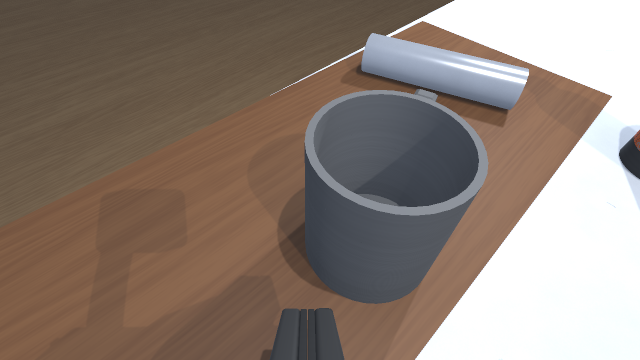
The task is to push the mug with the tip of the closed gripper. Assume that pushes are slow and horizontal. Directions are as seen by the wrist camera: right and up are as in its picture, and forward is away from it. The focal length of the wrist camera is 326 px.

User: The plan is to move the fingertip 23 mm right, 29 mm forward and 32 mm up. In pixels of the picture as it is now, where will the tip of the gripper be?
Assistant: (363, 223)

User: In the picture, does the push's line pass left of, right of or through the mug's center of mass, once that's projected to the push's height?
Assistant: Through it

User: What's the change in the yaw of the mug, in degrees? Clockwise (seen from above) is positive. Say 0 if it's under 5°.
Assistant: 0

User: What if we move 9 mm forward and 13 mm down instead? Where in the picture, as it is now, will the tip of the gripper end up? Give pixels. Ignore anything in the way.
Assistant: (308, 355)

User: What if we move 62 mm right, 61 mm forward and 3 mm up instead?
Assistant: (428, 271)
